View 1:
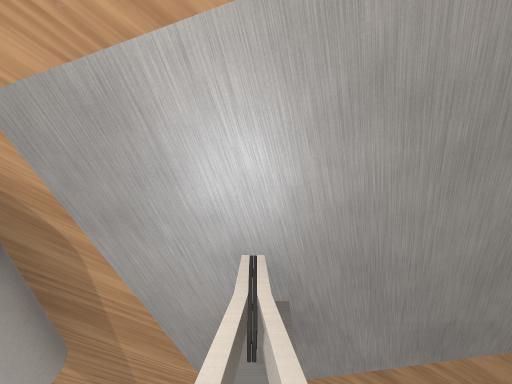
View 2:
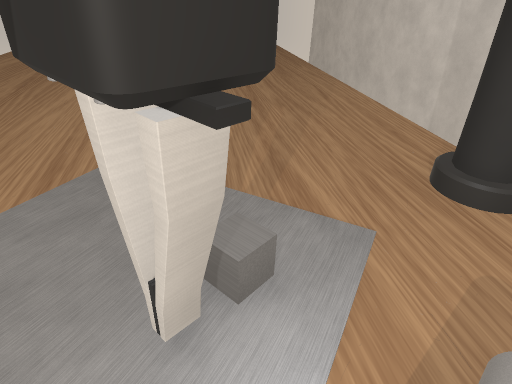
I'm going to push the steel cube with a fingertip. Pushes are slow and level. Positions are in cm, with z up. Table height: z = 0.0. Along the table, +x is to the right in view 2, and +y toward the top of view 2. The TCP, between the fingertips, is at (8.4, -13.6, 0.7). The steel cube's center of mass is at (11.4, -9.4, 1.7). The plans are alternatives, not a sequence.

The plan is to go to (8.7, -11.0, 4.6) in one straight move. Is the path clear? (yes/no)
yes

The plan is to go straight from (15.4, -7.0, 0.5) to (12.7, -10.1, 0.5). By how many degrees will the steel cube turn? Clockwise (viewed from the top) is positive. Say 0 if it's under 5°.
25

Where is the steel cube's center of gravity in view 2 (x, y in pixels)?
(237, 255)

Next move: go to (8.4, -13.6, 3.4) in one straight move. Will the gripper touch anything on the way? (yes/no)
no

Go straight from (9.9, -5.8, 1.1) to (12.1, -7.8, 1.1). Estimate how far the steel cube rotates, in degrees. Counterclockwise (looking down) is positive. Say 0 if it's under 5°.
-26

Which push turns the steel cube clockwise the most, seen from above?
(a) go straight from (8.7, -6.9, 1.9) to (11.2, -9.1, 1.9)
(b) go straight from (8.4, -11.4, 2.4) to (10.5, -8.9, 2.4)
(b)

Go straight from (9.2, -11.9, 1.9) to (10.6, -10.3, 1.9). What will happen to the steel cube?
It slides along with almost no turn.

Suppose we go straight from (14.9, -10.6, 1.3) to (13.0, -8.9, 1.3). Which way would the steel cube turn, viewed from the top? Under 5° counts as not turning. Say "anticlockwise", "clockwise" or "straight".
anticlockwise
